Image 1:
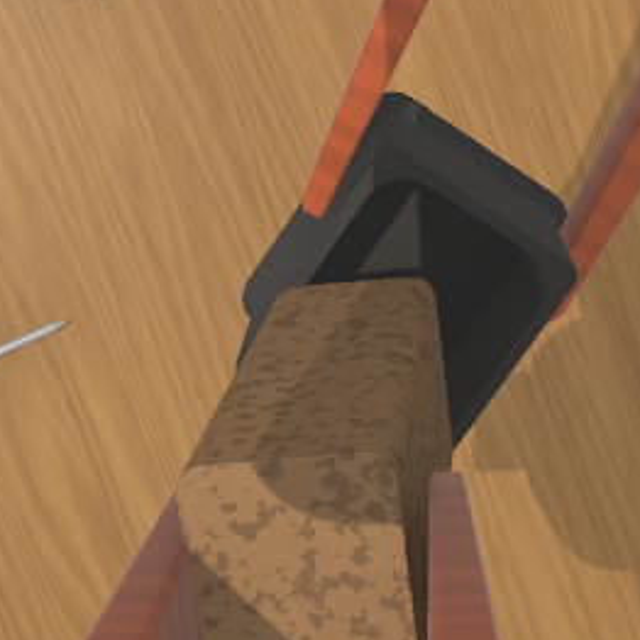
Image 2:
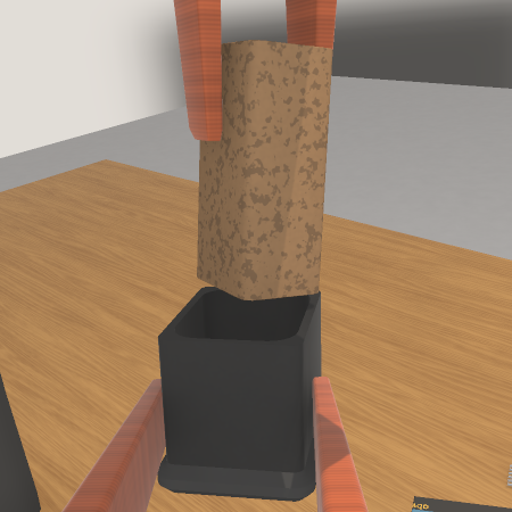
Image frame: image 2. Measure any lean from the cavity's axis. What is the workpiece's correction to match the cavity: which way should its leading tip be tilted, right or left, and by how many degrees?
Right, 4 degrees
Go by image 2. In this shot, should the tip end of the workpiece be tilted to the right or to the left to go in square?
It should be tilted to the right.
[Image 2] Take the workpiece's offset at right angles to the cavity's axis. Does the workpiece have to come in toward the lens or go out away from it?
in
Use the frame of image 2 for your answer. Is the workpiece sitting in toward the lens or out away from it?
out
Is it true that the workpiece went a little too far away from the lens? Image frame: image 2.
Yes
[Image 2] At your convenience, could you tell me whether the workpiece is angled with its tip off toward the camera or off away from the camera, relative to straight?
Toward
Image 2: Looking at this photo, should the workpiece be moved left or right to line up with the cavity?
It should be moved left.
